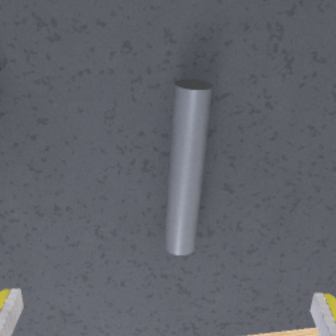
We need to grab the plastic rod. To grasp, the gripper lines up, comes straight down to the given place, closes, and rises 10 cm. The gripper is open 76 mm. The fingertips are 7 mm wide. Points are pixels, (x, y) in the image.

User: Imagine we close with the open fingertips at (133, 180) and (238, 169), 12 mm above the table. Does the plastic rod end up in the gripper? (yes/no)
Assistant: yes
